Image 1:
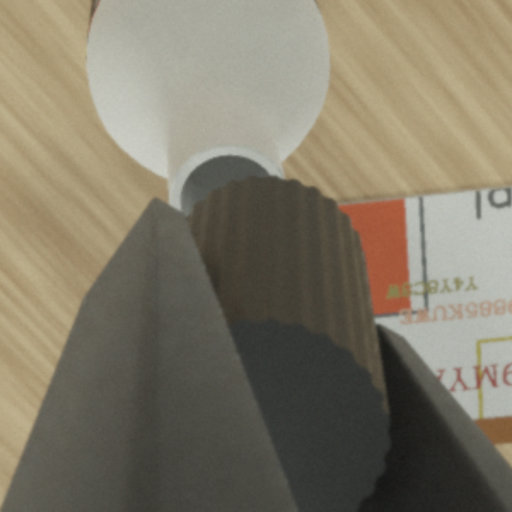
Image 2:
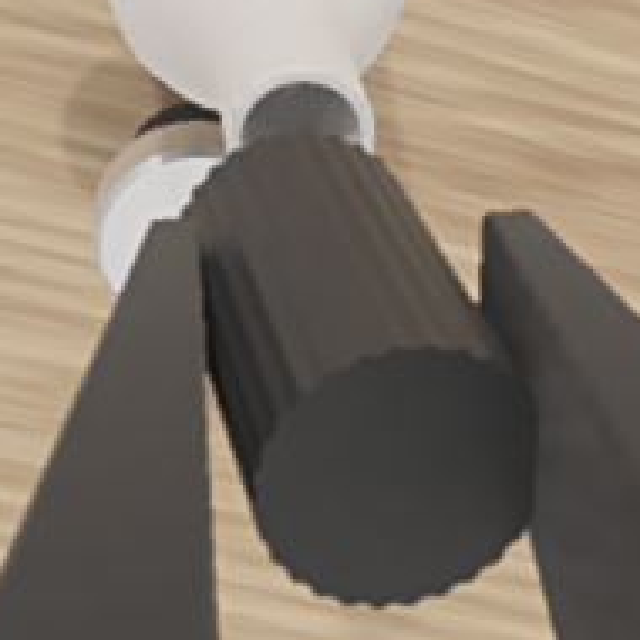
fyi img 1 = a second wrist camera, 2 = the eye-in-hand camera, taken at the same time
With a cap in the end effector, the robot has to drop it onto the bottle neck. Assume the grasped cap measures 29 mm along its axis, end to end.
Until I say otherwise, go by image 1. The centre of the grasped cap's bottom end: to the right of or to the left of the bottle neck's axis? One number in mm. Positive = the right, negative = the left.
2.5

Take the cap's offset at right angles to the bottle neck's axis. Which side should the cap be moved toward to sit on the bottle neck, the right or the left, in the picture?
left

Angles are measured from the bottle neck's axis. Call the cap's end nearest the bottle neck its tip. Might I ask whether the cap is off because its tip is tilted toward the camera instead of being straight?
No

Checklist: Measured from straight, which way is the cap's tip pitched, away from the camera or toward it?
The tip is pitched 4.4° away from the camera.

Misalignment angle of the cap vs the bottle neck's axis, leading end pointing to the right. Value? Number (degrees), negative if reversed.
5.1

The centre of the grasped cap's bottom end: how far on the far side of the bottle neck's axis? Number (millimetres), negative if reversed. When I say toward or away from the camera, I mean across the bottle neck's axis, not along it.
0.5

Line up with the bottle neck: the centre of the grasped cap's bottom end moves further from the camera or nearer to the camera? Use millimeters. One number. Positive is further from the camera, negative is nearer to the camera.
-0.5
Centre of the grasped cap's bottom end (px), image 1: (267,266)
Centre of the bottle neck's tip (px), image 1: (229,200)
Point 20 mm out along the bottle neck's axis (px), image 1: (243,295)
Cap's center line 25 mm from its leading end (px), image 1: (264,405)
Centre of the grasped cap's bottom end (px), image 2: (292,241)
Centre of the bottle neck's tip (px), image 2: (300,137)
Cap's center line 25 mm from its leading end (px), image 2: (385,440)
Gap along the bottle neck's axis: 14.6 mm
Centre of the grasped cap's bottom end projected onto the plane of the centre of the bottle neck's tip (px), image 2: (274,153)
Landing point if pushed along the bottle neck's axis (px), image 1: (254,200)

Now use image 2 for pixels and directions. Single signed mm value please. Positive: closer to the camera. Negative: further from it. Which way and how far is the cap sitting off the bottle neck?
-0.9

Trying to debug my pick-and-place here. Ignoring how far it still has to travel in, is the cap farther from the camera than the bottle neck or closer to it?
Farther
